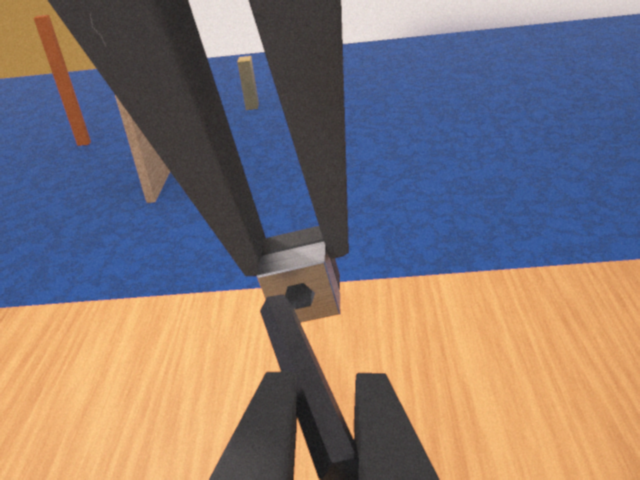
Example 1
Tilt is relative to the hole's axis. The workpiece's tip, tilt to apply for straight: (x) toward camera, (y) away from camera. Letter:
x

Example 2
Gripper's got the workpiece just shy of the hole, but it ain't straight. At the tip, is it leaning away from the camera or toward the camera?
Away

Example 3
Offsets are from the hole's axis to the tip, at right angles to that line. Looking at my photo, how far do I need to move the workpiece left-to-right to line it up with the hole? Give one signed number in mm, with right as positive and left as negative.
+5.8 mm

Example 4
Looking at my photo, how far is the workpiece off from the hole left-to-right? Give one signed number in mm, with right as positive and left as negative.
-5.8 mm

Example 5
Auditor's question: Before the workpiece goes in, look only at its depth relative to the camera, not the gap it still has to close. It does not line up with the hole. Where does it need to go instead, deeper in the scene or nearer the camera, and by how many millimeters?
Deeper in the scene, 2.5 mm

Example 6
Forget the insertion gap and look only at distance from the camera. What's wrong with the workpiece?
Too close to the camera.

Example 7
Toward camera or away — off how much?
2.5 mm toward the camera.

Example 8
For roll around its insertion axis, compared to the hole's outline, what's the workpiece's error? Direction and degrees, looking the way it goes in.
Clockwise 13°

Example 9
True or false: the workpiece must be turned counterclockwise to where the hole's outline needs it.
True

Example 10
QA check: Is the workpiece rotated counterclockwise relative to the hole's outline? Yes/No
No

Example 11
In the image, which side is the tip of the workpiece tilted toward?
Left

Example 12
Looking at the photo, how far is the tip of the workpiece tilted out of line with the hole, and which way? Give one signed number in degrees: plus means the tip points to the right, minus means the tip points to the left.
-15°
